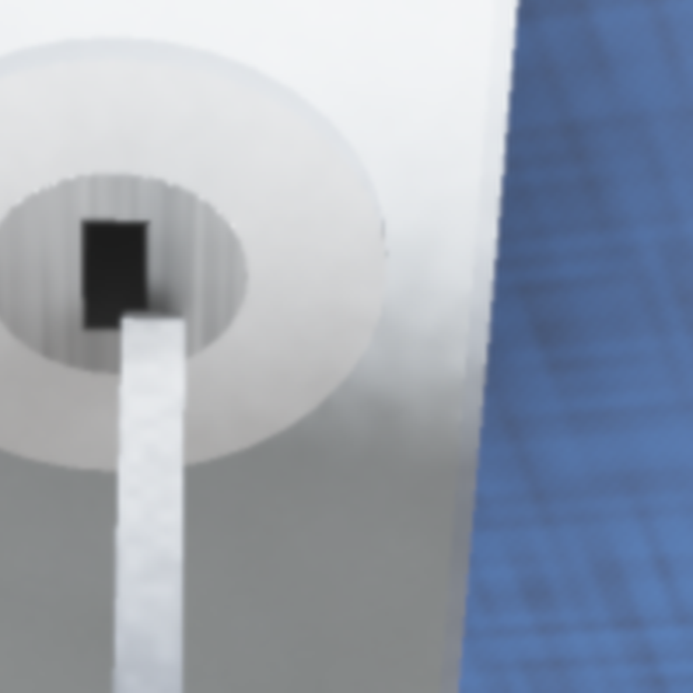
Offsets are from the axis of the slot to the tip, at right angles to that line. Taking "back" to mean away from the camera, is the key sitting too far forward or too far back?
too far back
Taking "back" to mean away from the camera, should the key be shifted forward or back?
forward
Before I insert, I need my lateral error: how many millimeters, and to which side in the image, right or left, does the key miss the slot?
1.8 mm, right
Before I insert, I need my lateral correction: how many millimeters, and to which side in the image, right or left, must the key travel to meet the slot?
1.8 mm, left
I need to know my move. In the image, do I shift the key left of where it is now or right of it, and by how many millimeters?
Left of it, 1.8 mm
